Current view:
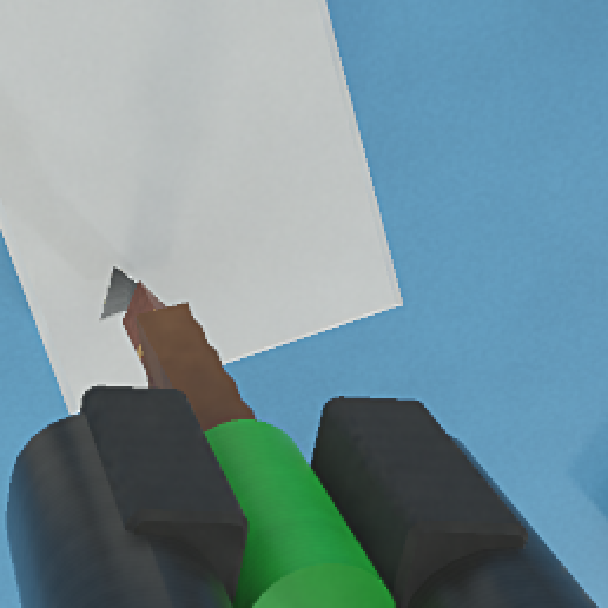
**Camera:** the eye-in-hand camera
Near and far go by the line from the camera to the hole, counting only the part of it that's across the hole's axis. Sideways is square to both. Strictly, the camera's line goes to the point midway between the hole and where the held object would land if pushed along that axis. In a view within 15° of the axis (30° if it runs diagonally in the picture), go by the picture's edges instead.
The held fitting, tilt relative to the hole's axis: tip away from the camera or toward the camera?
toward

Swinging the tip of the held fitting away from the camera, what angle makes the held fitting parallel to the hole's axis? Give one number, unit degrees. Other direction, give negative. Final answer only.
3

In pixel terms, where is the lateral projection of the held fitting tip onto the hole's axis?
(130, 307)

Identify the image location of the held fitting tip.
(143, 303)

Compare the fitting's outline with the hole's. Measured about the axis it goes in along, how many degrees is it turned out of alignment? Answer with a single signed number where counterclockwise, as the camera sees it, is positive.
-6 degrees

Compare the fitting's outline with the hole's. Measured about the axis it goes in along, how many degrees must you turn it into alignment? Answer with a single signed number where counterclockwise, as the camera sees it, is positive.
+6 degrees

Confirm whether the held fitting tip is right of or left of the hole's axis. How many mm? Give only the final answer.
1.3 mm right

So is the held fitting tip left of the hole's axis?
no

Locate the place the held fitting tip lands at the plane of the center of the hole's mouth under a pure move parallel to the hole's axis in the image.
(137, 292)

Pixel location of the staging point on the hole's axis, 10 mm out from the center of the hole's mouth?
(149, 347)

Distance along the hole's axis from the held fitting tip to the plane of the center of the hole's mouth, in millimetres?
2.4 mm

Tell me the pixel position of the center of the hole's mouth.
(124, 295)
